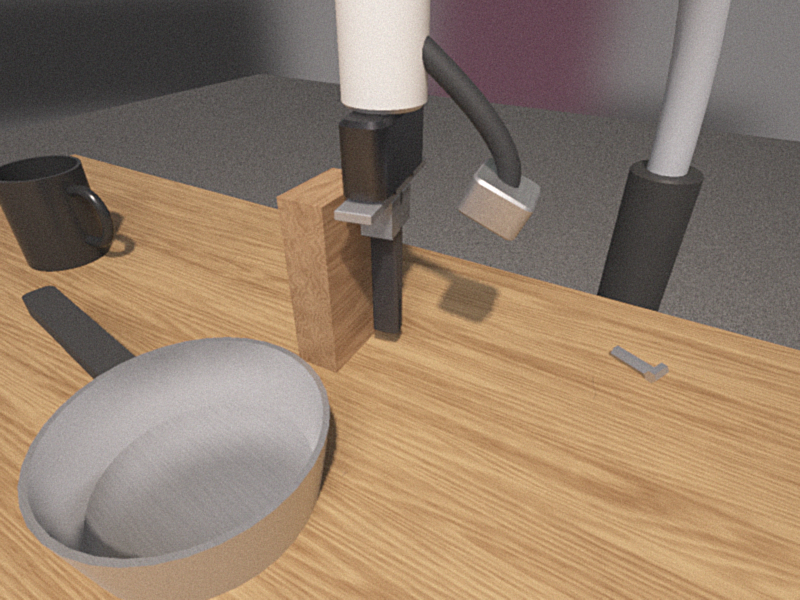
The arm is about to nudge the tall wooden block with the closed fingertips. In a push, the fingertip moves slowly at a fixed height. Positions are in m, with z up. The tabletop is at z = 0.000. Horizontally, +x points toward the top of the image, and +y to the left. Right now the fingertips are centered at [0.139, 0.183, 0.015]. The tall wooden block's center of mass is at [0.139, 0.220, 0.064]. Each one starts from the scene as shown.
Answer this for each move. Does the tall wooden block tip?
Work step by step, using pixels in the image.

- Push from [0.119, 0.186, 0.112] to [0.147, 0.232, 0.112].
Center of mass: [334, 272]
Path: [381, 222] to [312, 204]
The push is 0.112 m up, and the edge of the base is 0.017 m past the center of mass.
Tipping takes table friction over about 0.2, and most tables have more.
Answer: Yes

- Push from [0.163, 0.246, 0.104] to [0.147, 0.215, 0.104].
Center of mass: [334, 272]
Path: [298, 206] to [339, 216]
The push is 0.104 m up, and the edge of the base is 0.018 m past the center of mass.
Tipping takes table friction over about 0.2, and most tables have more.
Answer: Yes
